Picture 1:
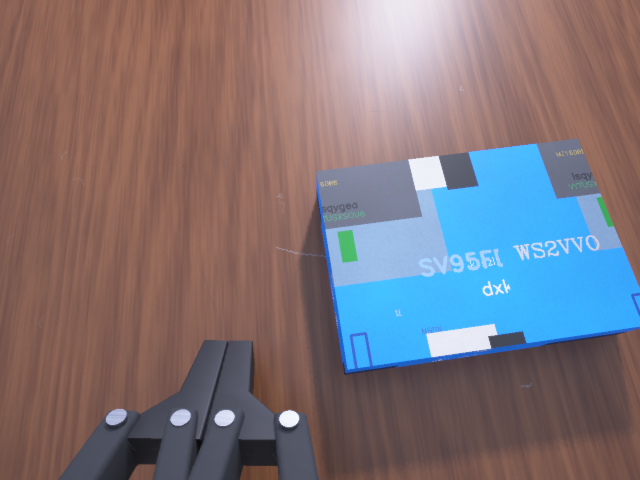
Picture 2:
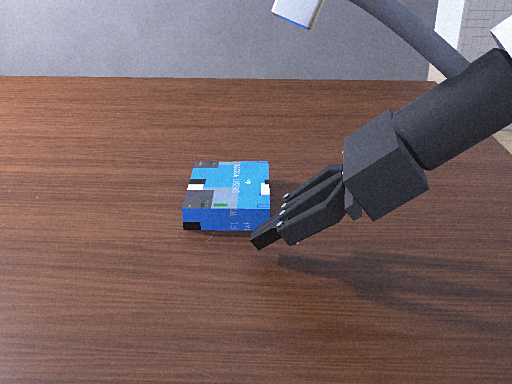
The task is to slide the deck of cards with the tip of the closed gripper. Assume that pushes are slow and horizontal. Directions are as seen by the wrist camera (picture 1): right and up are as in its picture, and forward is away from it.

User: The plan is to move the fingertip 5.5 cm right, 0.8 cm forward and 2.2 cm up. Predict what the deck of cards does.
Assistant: It slides along with almost no turn.
